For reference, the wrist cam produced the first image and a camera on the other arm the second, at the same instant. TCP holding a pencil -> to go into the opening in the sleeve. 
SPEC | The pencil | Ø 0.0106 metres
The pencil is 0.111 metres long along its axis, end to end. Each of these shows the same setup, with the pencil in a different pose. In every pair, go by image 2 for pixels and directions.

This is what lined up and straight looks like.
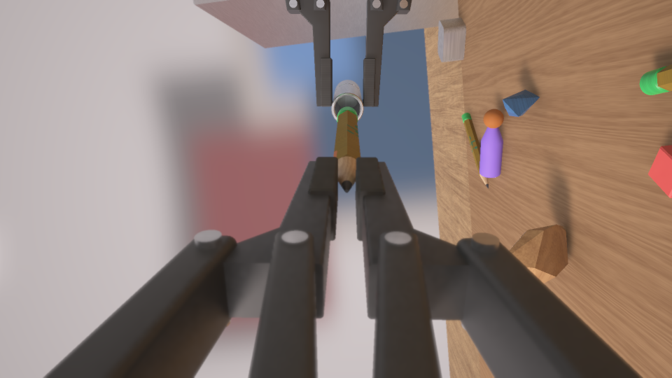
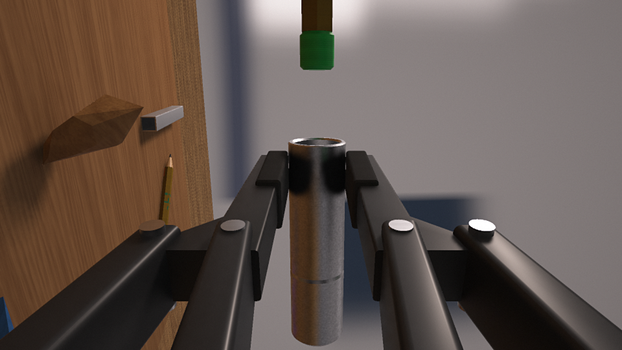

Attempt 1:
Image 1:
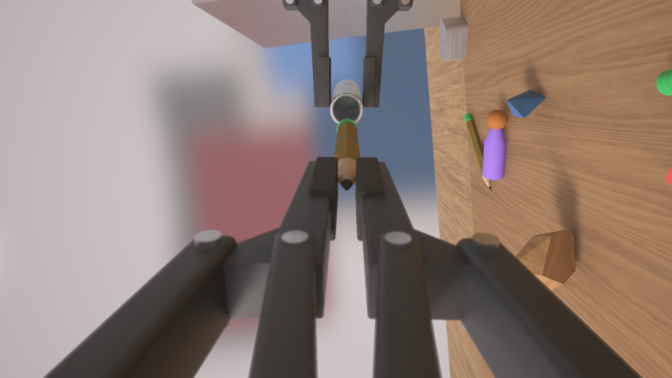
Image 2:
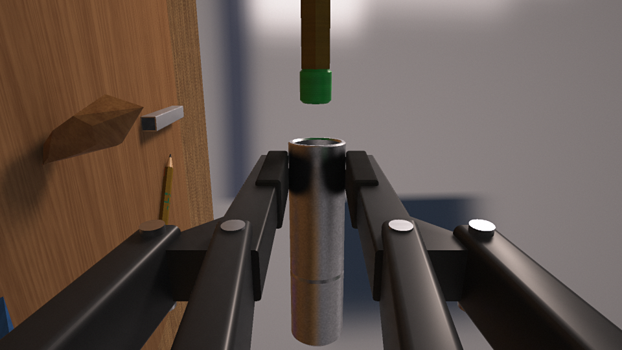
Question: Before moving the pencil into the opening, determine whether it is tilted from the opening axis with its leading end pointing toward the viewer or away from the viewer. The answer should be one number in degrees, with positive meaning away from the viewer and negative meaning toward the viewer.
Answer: +4
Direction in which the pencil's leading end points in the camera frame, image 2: [0.00, 0.96, 0.29]
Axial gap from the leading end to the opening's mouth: 0.0120 m

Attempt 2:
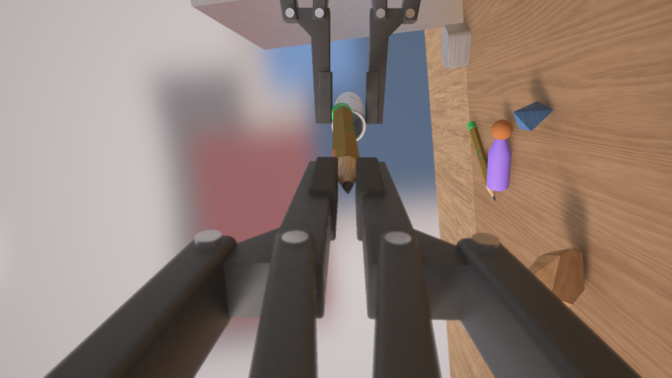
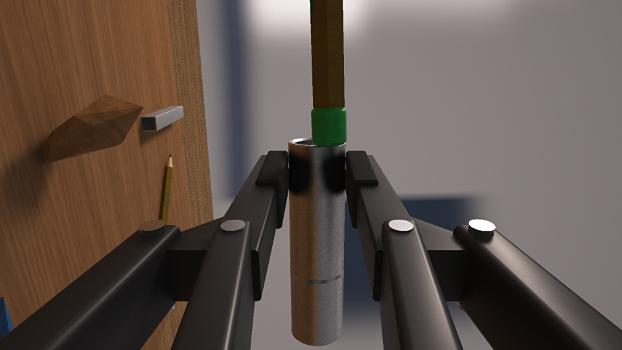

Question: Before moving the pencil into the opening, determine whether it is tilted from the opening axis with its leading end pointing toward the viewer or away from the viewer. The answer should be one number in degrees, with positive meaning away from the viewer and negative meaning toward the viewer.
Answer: -1
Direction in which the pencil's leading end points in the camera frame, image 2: [0.03, 0.98, 0.20]
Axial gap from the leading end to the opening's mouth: 0.0003 m

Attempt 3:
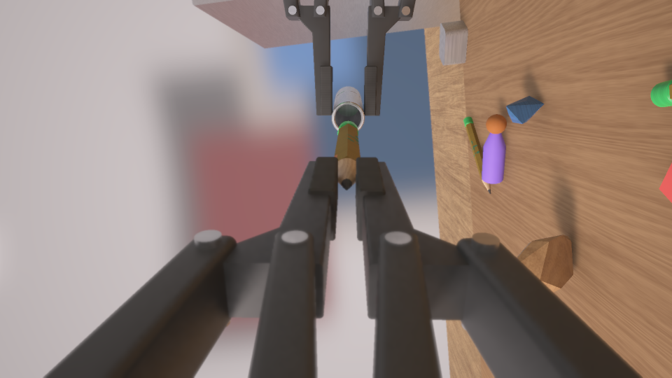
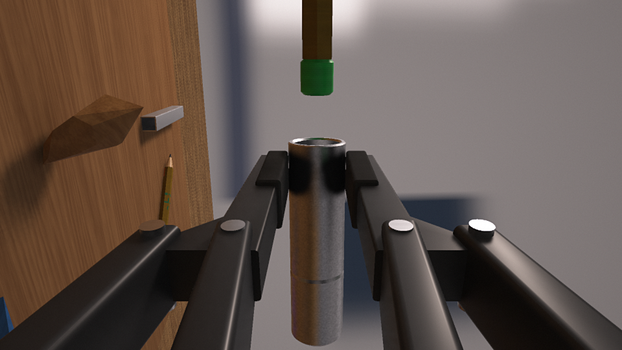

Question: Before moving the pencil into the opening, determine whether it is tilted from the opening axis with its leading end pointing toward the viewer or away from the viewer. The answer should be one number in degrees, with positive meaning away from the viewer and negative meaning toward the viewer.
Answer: +4
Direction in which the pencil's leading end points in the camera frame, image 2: [0.00, 0.95, 0.30]
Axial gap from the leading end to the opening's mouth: 0.0148 m

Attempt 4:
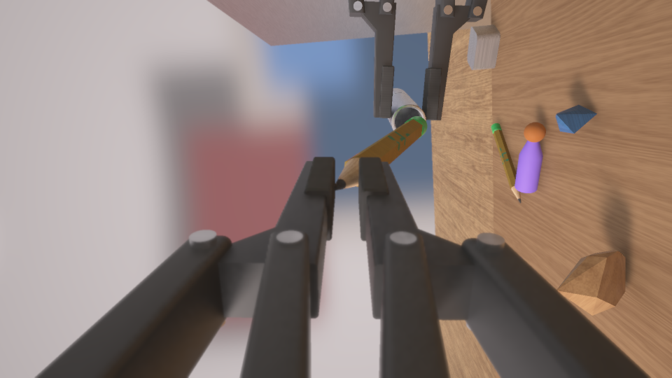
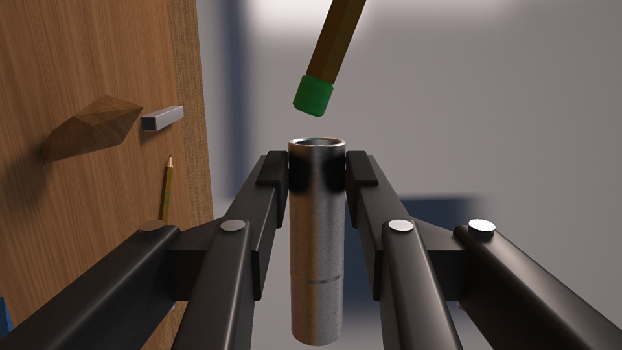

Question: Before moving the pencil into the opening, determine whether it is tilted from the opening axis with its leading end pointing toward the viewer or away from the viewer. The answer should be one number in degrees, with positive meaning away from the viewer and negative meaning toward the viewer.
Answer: +2
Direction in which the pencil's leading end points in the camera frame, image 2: [-0.36, 0.90, 0.23]
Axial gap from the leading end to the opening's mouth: 0.0094 m
